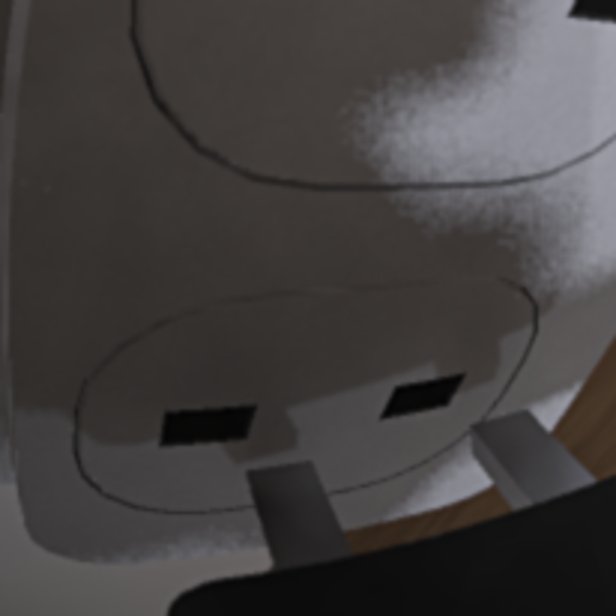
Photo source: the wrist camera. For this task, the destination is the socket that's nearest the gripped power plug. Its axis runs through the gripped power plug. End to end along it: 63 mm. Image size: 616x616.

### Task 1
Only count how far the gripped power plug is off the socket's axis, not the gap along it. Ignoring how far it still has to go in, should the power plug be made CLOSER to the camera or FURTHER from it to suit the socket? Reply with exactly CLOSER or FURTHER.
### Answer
CLOSER
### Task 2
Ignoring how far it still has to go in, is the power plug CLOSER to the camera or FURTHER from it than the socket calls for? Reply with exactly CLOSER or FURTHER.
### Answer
FURTHER
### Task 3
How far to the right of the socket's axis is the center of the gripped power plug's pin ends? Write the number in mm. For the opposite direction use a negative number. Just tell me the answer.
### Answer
4
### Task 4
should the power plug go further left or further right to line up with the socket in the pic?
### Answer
further left
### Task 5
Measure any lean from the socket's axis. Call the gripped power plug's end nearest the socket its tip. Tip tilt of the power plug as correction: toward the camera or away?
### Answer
As correction, the tip should be tilted 23° toward the camera.
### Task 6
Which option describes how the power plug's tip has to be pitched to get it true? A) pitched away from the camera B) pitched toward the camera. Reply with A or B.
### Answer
B
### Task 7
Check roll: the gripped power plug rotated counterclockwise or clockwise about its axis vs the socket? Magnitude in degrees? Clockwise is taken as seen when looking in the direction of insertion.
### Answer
counterclockwise, 13°
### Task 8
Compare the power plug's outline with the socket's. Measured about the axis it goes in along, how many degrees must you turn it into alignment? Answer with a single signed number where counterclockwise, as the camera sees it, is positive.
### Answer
-13 degrees
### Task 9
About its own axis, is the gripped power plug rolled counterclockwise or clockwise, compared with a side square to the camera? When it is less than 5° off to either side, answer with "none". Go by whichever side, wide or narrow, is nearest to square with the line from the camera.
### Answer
clockwise
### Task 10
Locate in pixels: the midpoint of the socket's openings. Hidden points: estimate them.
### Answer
(321, 413)
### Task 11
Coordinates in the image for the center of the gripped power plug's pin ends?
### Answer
(392, 455)
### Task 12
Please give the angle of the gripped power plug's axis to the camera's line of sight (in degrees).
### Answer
43°
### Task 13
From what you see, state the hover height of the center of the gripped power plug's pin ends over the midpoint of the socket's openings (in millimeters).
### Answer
4 mm
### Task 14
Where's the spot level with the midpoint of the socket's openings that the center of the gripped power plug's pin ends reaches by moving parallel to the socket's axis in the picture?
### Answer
(374, 424)
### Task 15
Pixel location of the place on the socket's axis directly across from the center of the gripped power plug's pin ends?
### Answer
(339, 447)
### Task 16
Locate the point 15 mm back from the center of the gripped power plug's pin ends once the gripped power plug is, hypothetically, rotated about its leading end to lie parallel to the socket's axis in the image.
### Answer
(471, 580)
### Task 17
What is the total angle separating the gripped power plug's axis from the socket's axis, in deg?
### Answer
23°
